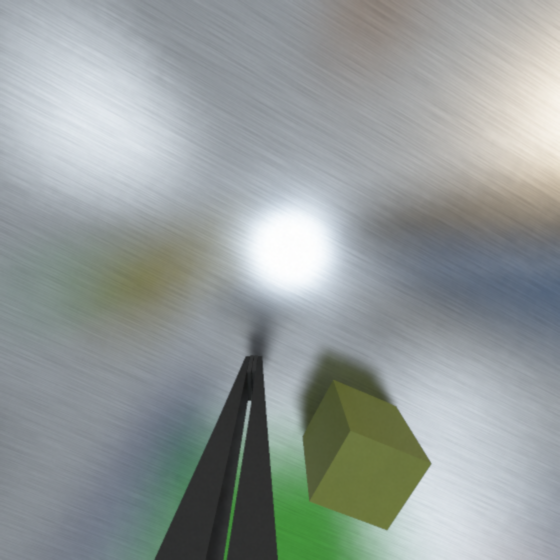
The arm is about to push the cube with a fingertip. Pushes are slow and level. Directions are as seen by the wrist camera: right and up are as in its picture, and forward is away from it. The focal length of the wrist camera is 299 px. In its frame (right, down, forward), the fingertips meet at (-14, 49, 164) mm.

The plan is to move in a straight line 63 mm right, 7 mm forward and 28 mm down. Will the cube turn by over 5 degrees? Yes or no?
Yes
